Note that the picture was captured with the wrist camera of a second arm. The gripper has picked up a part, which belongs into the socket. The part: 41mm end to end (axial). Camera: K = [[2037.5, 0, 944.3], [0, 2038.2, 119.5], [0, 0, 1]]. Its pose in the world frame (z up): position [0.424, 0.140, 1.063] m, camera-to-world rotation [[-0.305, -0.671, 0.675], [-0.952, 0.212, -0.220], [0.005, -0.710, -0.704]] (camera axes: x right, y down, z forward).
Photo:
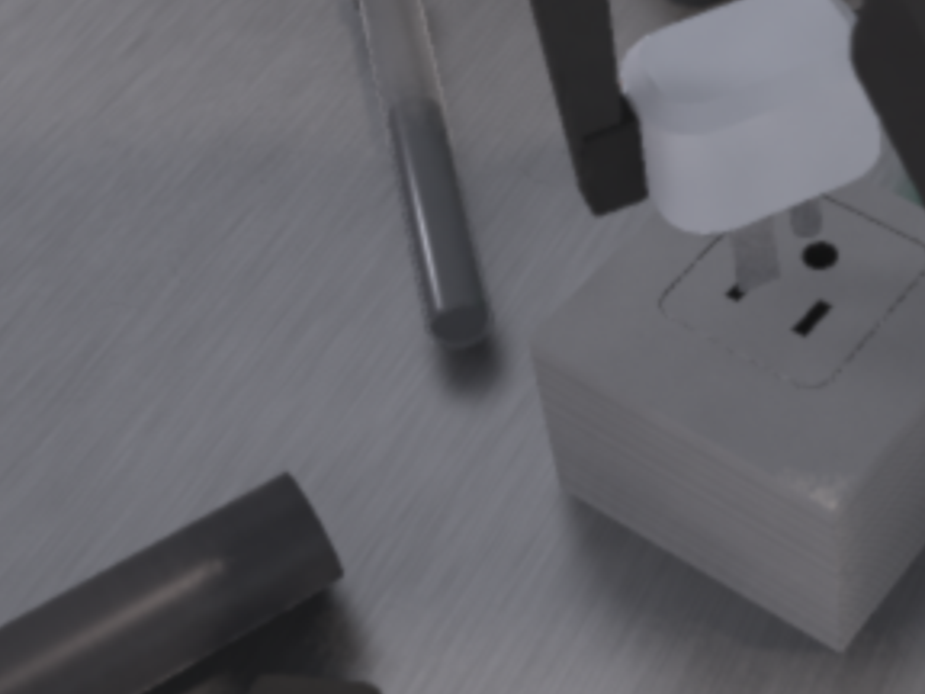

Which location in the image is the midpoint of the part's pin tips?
(772, 243)

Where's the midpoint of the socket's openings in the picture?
(798, 279)

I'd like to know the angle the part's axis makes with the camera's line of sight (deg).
43°

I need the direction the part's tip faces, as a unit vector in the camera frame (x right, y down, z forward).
[0.03, 0.72, 0.70]

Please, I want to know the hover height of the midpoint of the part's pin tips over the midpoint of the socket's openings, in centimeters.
0.99 cm

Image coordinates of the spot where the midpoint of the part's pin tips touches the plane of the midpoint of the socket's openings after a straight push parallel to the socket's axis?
(775, 286)

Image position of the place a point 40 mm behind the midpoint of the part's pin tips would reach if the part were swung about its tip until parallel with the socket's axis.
(756, 49)

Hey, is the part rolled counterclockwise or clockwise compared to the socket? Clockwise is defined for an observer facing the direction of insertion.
Clockwise

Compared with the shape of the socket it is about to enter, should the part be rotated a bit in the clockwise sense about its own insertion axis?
No

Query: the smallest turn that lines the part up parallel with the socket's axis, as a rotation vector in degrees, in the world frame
[2, -1, 0]

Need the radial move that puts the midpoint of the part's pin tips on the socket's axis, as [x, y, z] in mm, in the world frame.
[0.3, -3.6, 0.0]

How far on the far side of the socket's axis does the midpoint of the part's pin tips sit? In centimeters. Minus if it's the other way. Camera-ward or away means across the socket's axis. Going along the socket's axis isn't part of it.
-0.10

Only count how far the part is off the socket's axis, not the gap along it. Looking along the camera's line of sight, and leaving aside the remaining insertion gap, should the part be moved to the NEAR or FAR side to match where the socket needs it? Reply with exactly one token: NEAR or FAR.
FAR

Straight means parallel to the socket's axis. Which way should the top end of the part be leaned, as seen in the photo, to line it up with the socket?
Right

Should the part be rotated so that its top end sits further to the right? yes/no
yes
